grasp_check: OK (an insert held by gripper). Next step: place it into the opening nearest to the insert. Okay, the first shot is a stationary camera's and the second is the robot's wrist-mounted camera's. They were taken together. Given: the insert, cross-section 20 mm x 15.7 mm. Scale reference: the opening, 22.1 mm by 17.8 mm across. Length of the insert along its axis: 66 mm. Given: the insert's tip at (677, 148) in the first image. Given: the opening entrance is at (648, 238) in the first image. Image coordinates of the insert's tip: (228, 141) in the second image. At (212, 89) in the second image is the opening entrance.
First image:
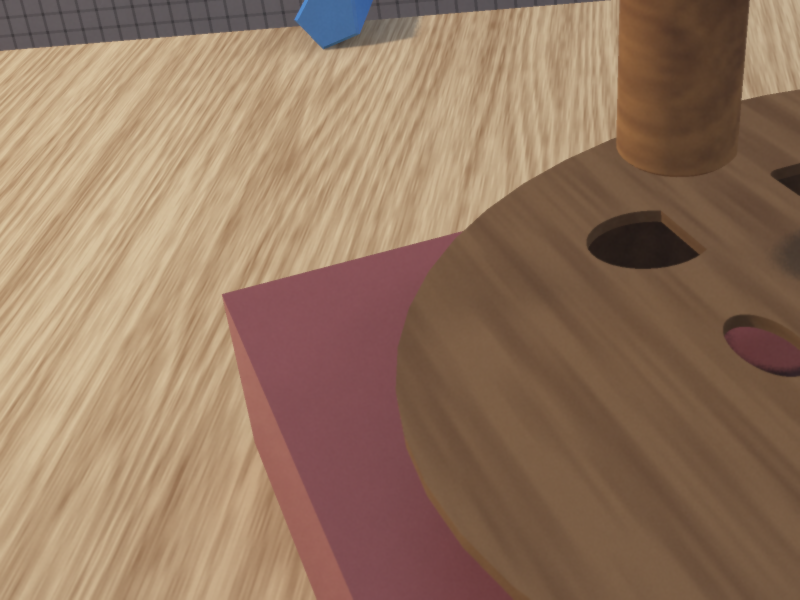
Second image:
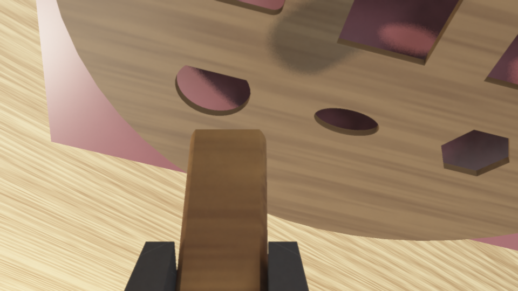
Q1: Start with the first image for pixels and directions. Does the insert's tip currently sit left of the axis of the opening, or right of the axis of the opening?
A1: right
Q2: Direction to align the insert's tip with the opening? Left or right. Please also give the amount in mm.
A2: left, 5.4 mm
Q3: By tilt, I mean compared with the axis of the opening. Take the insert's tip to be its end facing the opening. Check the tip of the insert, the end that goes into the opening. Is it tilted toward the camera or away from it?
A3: Away from it
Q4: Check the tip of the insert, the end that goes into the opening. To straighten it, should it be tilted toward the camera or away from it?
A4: Toward the camera
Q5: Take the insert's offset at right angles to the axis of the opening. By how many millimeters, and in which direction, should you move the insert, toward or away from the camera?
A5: 5.9 mm away from the camera
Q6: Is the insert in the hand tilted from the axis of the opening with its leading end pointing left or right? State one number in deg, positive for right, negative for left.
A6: -4
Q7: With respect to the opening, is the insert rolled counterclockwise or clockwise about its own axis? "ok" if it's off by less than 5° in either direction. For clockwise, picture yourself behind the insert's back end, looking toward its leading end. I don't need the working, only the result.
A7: counterclockwise
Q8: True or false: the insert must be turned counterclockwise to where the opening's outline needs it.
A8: False
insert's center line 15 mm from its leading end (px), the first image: (681, 66)
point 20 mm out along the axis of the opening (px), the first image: (643, 134)
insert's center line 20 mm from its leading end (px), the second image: (225, 204)
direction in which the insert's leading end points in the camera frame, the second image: [0.00, -0.76, 0.65]
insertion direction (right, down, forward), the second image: [0.13, -0.75, 0.65]
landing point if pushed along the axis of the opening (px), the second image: (239, 90)
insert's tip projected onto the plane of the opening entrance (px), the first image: (680, 253)
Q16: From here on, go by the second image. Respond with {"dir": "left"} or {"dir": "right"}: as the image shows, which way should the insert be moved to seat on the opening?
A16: {"dir": "left"}
